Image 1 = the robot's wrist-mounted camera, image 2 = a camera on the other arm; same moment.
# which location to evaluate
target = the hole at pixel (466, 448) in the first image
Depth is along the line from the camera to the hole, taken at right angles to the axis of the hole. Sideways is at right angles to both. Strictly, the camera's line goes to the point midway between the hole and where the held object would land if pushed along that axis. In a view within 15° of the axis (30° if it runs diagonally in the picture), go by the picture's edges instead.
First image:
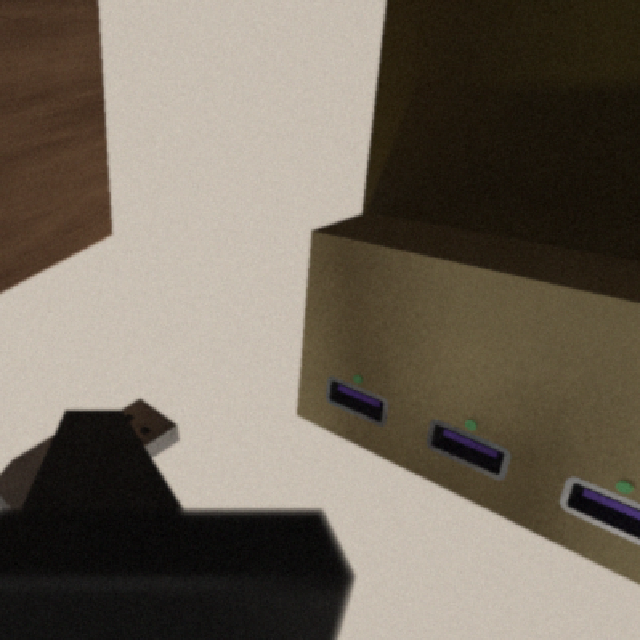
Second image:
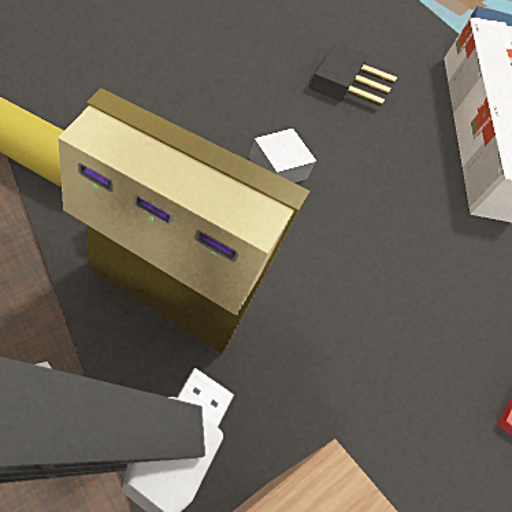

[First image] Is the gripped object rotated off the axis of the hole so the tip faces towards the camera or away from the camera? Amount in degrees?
towards, 8.3°
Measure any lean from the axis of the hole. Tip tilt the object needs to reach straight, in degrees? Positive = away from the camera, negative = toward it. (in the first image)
+8.3°
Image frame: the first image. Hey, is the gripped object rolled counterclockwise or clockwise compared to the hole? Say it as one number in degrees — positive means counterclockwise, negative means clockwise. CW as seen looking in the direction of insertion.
-4.1
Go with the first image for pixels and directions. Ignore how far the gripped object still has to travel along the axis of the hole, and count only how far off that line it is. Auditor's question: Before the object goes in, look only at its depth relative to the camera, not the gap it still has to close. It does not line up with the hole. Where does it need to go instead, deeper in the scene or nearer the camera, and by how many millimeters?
Nearer the camera, 26.6 mm
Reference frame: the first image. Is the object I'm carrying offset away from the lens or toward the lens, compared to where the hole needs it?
It's offset away from the lens.
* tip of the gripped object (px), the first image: [159, 418]
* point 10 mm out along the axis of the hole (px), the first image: [435, 470]
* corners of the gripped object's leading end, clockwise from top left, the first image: [140, 397], [178, 424], [180, 440], [143, 413]
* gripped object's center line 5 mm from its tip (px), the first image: [140, 430]
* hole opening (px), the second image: [152, 209]
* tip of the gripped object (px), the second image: [211, 384]
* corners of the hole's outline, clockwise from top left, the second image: [137, 196], [170, 215], [168, 223], [136, 205]
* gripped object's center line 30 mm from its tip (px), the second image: [159, 480]
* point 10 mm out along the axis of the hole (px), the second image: [136, 231]
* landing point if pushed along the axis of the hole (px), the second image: [271, 281]
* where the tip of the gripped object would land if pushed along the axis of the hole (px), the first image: [284, 360]
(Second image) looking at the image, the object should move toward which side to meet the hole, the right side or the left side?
the left side
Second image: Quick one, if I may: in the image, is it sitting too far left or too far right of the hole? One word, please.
right
